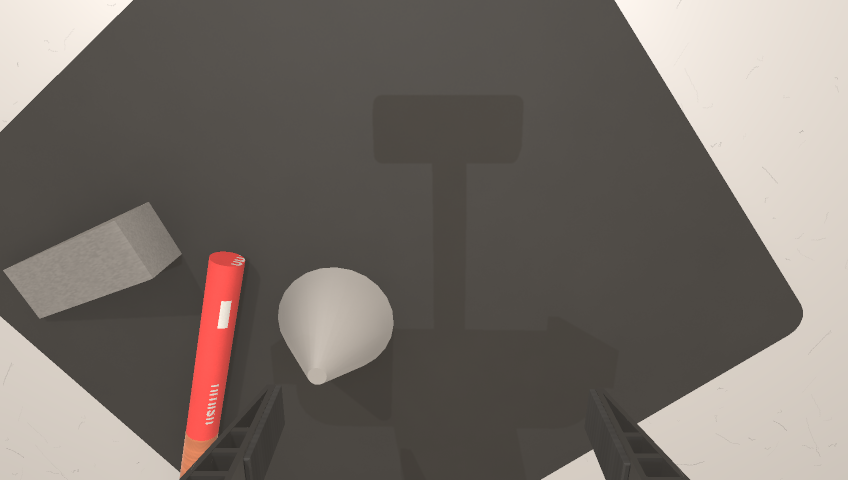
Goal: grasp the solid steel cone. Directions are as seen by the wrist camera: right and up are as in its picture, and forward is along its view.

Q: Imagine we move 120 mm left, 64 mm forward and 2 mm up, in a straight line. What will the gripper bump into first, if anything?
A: The solid steel cone

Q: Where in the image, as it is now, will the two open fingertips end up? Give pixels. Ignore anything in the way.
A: (60, 357) and (286, 360)
